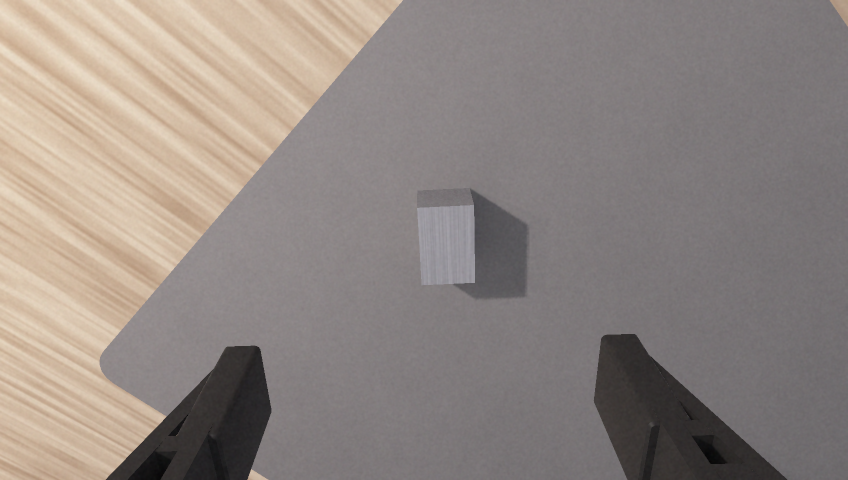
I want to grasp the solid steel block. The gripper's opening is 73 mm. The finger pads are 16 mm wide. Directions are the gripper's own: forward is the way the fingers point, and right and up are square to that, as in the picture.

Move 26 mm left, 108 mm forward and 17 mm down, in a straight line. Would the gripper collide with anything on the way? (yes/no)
yes

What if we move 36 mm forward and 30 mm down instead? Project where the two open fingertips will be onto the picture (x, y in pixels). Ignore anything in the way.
(311, 384) and (551, 377)
